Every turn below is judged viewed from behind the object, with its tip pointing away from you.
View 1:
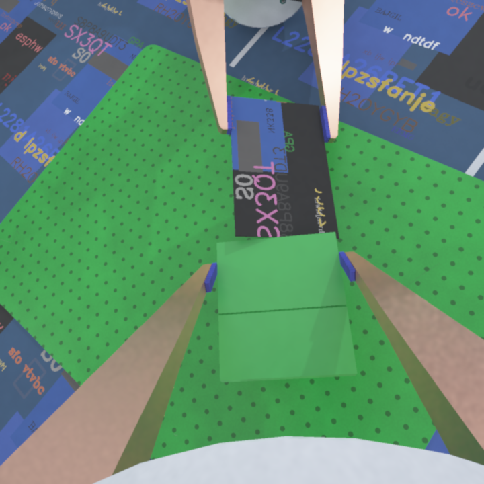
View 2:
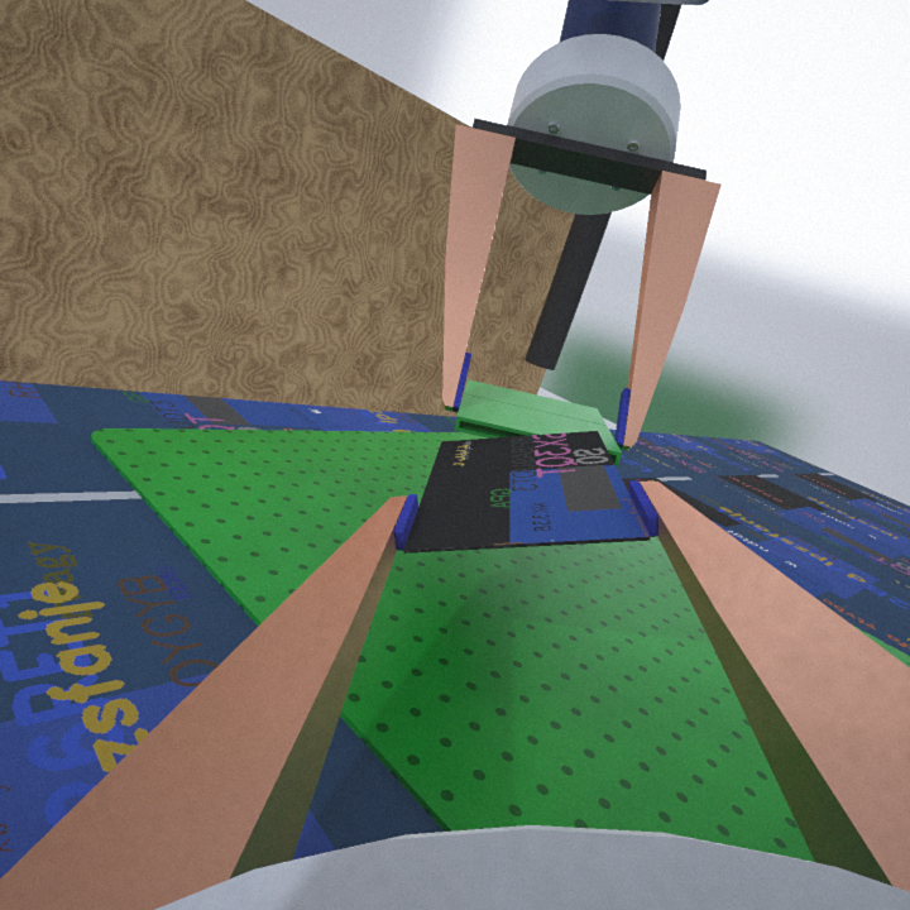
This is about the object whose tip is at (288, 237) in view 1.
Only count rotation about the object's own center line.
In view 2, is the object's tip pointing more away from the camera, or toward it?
Away
